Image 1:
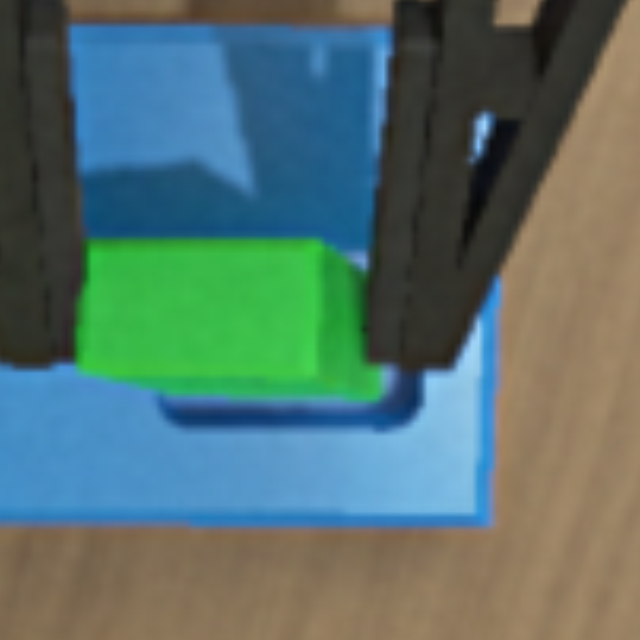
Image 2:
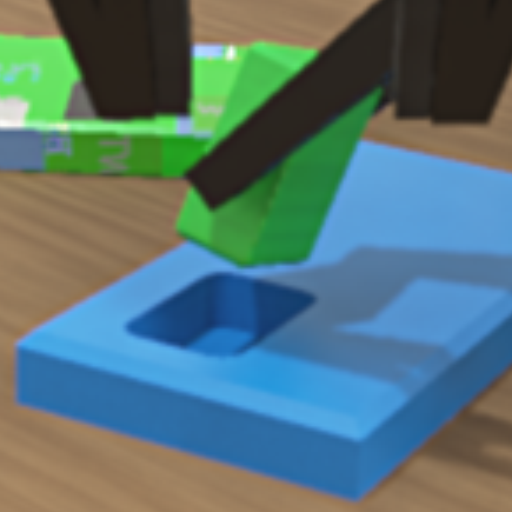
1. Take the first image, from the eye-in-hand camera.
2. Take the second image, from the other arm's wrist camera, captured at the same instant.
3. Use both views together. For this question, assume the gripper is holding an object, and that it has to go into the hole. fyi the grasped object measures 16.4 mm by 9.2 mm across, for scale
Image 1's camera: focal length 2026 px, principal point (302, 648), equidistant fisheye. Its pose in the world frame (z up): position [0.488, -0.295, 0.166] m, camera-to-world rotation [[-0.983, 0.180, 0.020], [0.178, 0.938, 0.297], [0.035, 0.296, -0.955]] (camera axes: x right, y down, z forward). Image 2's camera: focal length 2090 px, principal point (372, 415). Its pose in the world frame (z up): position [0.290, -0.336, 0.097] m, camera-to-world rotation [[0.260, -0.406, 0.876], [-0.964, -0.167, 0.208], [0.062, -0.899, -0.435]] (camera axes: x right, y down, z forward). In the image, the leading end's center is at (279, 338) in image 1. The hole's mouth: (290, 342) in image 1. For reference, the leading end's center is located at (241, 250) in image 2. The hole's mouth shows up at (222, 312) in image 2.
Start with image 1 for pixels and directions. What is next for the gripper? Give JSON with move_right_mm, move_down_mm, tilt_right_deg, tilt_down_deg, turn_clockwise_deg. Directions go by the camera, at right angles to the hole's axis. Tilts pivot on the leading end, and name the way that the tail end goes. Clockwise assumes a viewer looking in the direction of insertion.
{"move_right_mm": 1.0, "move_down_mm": 1.4, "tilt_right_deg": 16, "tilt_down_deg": 14, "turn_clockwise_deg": 0}

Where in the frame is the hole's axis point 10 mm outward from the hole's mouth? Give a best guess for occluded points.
(294, 362)

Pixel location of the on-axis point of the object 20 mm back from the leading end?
(200, 308)

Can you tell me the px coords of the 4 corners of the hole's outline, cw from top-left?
(154, 252), (428, 256), (423, 432), (154, 429)

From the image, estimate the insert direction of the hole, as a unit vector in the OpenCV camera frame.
[-0.04, -0.30, 0.95]

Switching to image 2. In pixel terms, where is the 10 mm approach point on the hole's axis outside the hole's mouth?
(225, 225)

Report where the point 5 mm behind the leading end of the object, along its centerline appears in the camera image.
(258, 208)

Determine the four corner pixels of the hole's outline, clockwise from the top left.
(113, 330), (215, 268), (326, 295), (230, 362)

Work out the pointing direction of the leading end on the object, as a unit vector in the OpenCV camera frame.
[-0.39, 0.88, 0.26]

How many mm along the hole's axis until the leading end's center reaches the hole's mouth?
7 mm

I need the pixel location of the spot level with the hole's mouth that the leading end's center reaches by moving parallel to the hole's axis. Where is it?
(238, 312)

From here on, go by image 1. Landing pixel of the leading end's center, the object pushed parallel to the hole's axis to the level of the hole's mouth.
(277, 325)
